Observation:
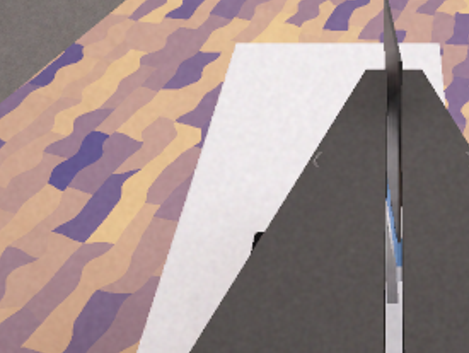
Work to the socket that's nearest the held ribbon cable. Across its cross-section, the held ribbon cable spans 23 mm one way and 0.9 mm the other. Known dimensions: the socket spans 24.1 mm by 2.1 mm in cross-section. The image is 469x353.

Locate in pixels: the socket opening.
(392, 254)
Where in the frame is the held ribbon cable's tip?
(392, 238)
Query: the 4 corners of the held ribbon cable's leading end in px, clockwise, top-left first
(384, 199), (388, 199), (401, 281), (396, 281)
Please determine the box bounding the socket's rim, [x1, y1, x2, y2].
[386, 212, 397, 302]
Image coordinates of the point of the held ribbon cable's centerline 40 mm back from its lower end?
(392, 67)
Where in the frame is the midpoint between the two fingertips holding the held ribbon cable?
(393, 87)
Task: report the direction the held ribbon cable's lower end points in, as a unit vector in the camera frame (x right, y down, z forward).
[0.00, 0.82, 0.57]
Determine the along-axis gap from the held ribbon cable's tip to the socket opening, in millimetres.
2.4 mm
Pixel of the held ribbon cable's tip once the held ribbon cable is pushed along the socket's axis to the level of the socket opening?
(392, 246)
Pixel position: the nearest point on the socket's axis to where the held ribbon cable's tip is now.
(392, 245)
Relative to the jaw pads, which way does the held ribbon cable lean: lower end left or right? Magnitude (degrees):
0 degrees
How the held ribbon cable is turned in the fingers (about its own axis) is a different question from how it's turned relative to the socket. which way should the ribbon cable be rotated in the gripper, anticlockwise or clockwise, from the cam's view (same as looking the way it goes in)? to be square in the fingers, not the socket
clockwise
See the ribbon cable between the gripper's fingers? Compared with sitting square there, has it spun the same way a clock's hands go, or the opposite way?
It has spun the opposite way to a clock's hands, by 6°.
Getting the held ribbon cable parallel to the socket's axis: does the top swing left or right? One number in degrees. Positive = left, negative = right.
0
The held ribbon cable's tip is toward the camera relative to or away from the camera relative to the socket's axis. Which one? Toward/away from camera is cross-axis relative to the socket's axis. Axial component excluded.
Away
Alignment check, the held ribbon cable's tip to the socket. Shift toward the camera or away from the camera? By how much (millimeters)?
Toward, 2.1 mm
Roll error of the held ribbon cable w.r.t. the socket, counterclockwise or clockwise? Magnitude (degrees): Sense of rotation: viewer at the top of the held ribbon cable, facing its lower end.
Counterclockwise, 6 degrees
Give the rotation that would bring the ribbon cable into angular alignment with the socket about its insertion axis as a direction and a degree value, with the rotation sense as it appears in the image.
clockwise 6 deg
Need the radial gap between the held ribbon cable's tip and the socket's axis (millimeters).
2.1 mm
